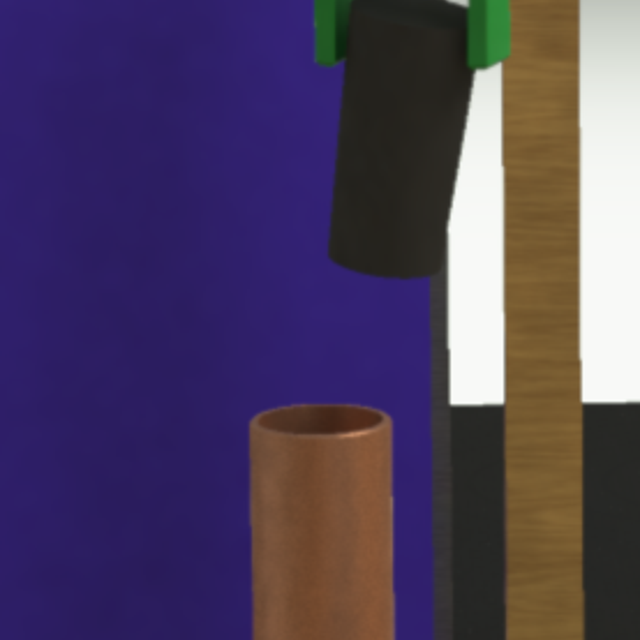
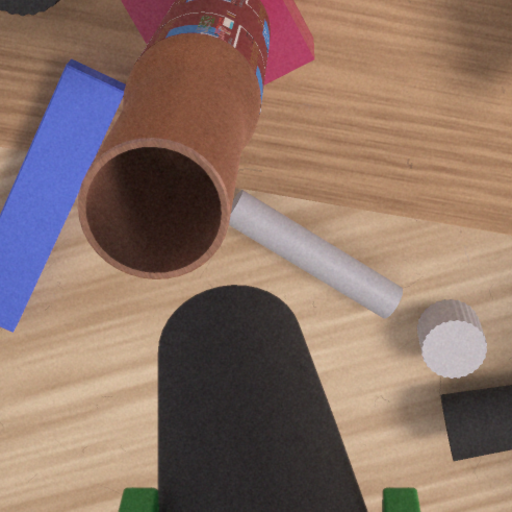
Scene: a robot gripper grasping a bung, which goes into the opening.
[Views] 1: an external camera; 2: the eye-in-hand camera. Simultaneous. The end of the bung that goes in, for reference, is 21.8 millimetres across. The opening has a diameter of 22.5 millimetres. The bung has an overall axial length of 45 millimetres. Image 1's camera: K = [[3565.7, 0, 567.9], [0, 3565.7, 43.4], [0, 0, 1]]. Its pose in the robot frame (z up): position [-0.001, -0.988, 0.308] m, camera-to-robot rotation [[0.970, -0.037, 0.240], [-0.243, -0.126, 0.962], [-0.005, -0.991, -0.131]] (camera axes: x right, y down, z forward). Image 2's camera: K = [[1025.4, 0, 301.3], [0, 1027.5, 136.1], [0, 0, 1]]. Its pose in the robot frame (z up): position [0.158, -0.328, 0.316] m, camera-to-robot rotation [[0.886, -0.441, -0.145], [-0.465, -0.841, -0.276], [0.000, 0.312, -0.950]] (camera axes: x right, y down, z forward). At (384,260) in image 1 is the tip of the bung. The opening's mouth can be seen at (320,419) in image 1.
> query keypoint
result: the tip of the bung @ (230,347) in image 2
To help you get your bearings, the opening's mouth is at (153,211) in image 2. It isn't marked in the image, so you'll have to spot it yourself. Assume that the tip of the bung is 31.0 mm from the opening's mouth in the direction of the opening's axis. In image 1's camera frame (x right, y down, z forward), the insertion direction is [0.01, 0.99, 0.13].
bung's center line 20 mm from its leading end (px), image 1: (399,150)
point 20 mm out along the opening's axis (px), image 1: (318,309)
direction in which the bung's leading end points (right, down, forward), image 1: [-0.14, 0.96, 0.24]
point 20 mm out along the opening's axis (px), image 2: (134,263)
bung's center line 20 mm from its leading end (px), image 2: (247,441)
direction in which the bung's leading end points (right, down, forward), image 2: [-0.16, -0.38, 0.91]
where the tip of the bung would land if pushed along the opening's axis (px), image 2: (243,253)
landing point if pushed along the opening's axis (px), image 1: (386,433)
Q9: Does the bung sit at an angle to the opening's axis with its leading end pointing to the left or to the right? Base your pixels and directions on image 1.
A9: left
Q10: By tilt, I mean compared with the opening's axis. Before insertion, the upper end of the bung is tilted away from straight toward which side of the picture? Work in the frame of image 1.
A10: Right
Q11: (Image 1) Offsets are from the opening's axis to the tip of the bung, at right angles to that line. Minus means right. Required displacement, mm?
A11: 11.7 mm
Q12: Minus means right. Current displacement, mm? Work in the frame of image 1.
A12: -11.7 mm
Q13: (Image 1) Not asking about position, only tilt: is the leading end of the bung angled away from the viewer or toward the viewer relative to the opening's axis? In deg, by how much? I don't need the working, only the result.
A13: 6.9° away
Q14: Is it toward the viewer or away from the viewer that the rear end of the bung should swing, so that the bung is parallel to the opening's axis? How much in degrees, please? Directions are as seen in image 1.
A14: 6.9° away
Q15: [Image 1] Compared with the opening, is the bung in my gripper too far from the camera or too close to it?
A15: It's too close to the camera.
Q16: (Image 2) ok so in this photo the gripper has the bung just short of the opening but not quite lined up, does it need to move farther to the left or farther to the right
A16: farther to the left
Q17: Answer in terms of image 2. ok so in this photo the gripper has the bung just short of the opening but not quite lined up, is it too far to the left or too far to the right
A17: too far to the right
